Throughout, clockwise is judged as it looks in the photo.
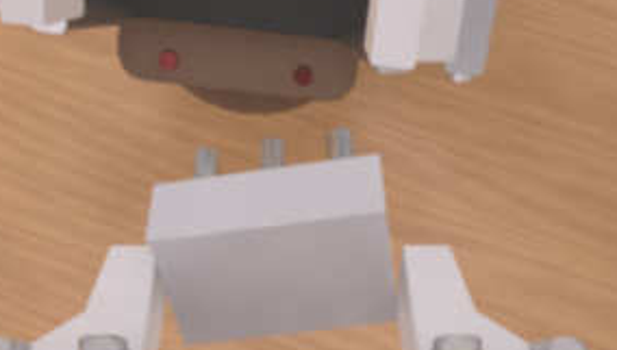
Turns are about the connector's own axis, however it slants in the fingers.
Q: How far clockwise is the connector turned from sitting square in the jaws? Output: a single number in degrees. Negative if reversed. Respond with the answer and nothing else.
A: -9.7
